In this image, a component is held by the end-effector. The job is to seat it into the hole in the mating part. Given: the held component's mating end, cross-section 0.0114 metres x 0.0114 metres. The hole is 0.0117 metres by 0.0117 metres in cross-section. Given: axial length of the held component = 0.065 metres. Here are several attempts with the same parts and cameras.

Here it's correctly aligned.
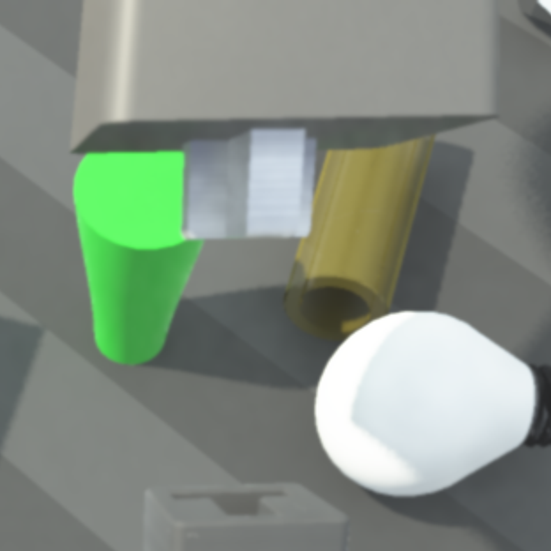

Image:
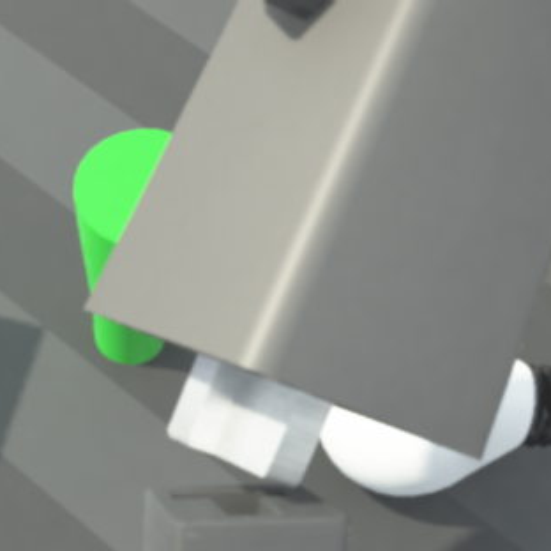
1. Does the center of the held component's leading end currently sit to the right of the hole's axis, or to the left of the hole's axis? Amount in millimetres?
0.0 mm
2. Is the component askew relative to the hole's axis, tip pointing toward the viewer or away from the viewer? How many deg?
6.5 deg toward
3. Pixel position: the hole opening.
(241, 500)

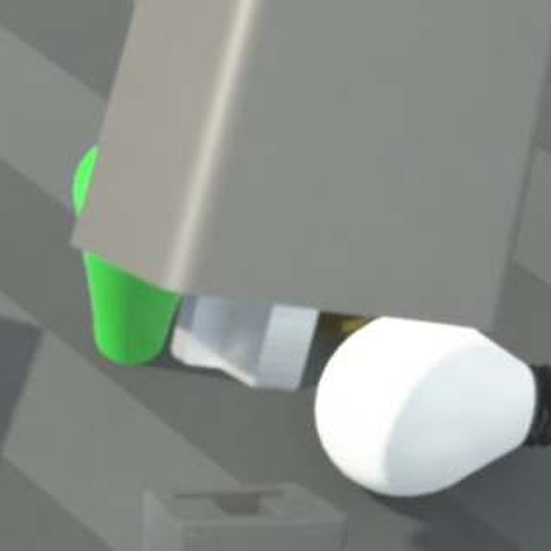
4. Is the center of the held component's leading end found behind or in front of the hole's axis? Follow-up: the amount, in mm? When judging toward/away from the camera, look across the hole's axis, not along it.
0.0 mm
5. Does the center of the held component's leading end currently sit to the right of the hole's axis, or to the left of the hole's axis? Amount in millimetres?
0.0 mm
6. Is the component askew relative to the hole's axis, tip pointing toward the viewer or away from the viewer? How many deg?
4.1 deg away
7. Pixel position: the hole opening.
(241, 500)

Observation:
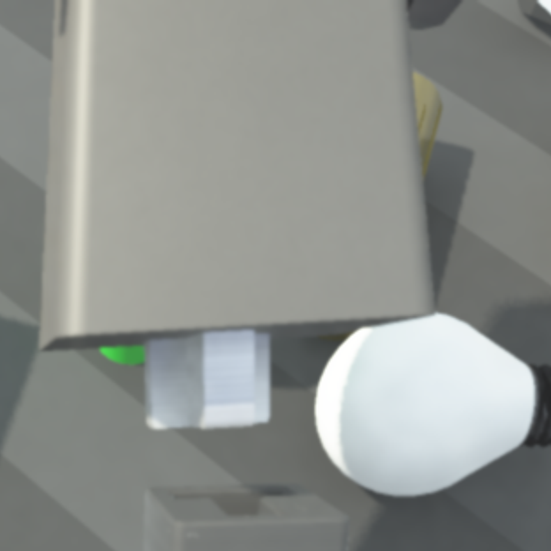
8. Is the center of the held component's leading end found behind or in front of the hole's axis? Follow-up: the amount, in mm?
2.0 mm in front
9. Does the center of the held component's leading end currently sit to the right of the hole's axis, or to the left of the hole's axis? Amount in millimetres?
2.7 mm left
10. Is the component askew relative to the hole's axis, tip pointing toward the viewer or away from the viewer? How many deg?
6.5 deg toward
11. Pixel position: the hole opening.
(241, 500)

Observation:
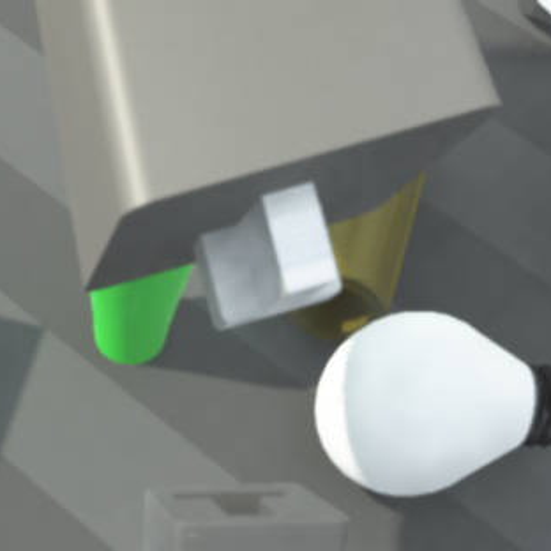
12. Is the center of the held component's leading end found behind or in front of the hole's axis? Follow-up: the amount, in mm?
1.7 mm in front
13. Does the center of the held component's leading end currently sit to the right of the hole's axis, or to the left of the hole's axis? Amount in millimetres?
3.5 mm right
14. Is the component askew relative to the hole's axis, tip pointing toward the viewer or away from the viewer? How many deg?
10.3 deg toward
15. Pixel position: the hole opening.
(241, 500)

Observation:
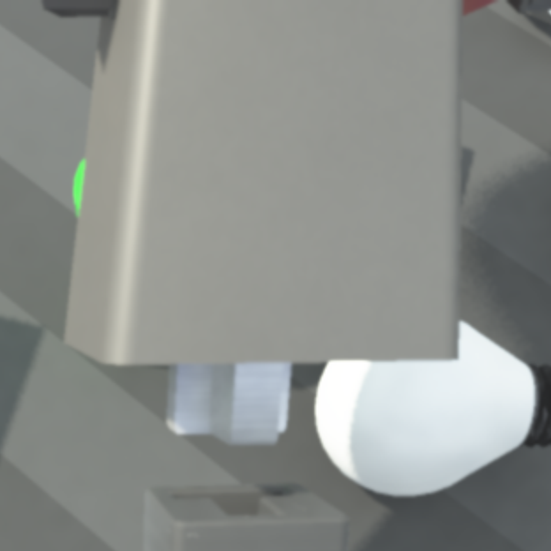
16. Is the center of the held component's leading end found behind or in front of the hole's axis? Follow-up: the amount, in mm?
2.4 mm behind
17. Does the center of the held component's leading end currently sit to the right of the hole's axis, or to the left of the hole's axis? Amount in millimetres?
0.8 mm left
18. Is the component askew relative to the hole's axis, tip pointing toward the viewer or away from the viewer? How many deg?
0.2 deg toward
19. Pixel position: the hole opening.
(241, 500)

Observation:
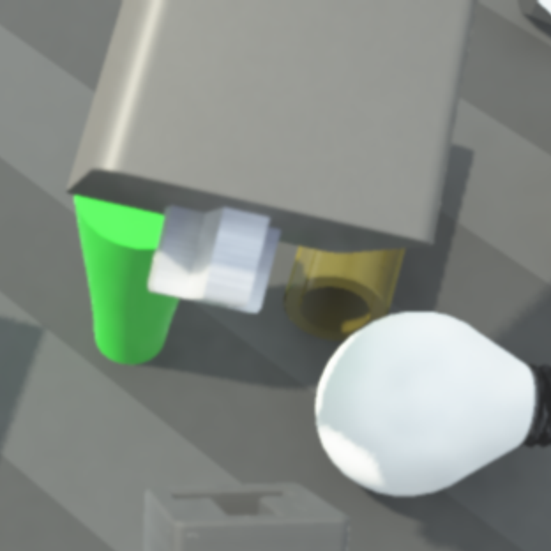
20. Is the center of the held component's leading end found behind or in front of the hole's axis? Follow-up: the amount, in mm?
8.8 mm behind
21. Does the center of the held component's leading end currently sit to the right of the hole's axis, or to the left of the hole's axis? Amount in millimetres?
3.8 mm left
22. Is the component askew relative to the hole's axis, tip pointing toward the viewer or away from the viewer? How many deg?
4.4 deg toward
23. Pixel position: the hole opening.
(241, 500)

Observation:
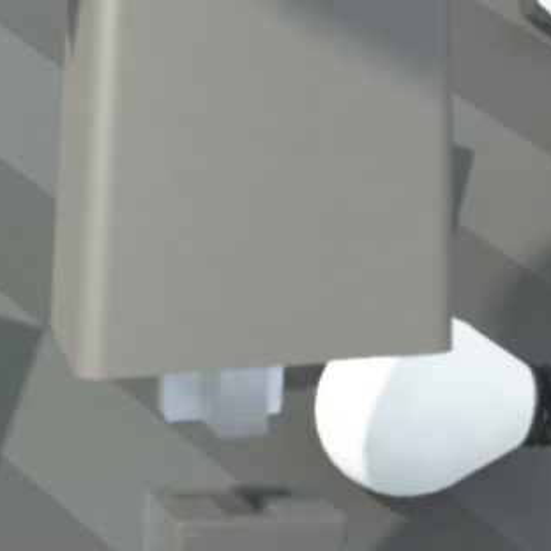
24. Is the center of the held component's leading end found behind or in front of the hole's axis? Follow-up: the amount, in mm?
0.5 mm in front
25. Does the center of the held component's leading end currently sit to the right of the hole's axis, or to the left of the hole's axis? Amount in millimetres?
1.6 mm left
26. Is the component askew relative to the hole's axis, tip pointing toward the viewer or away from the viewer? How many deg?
7.2 deg away
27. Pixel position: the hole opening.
(241, 500)
